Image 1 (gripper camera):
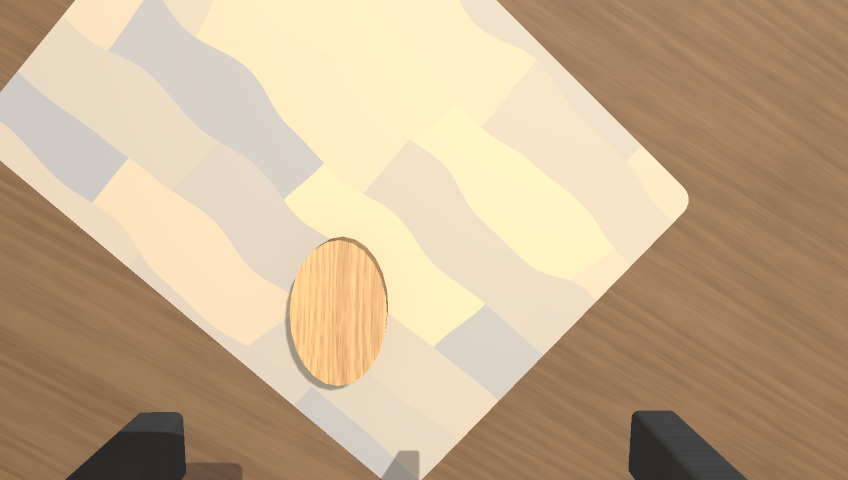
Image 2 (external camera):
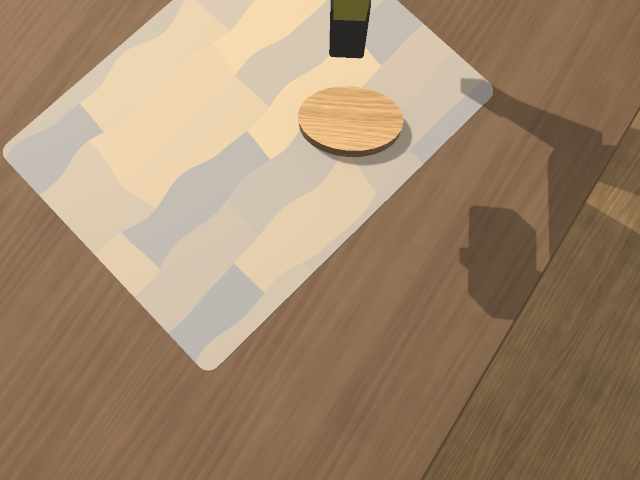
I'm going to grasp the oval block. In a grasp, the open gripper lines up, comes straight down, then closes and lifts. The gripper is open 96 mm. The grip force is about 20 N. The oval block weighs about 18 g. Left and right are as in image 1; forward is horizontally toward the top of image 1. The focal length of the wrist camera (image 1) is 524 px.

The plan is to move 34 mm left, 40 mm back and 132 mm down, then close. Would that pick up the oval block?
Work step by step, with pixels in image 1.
Open fingertips: (237, 379) and (440, 379)
Their height above the table: 7 mm
Way in: clear.
The fingers overlap it by 6 mm from their tips.
They meet a corner or a slope.
That's too steep for friction to hold.
Answer: No.
